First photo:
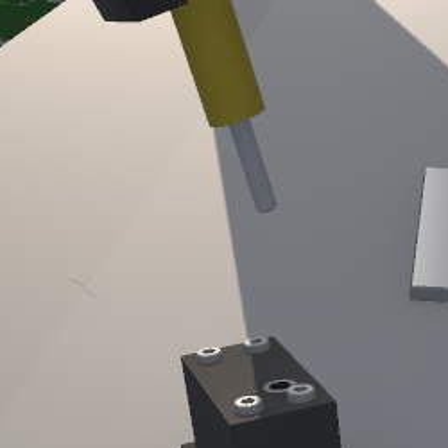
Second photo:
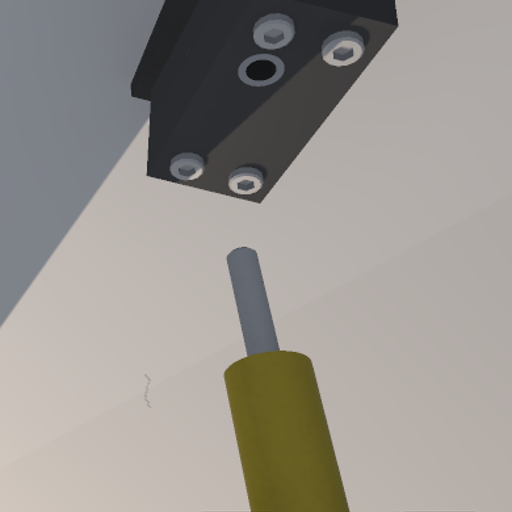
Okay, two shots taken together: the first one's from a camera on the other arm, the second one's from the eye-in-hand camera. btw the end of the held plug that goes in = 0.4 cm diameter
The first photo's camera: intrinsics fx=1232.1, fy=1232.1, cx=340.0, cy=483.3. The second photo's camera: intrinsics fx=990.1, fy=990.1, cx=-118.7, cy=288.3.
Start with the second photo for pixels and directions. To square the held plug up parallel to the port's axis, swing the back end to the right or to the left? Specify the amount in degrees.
left, 10°
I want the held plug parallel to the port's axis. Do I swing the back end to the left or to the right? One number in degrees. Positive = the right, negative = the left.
-10
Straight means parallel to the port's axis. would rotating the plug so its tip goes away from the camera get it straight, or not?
yes
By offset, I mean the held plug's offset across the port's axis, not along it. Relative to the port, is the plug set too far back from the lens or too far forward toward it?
Too far back from the lens, 0.7 mm.
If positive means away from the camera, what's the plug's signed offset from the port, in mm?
+0.7 mm
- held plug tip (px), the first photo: (267, 209)
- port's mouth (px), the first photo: (279, 386)
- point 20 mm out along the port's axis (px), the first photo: (267, 289)
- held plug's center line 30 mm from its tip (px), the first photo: (215, 50)
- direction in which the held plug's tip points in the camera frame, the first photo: [0.28, 0.83, 0.48]
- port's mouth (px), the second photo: (261, 70)
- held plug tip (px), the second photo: (240, 252)
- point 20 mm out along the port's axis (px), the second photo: (263, 168)
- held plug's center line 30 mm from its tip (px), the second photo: (287, 458)
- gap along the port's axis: 34.5 mm
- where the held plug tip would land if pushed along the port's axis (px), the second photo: (238, 75)
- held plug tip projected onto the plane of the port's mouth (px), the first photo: (289, 380)
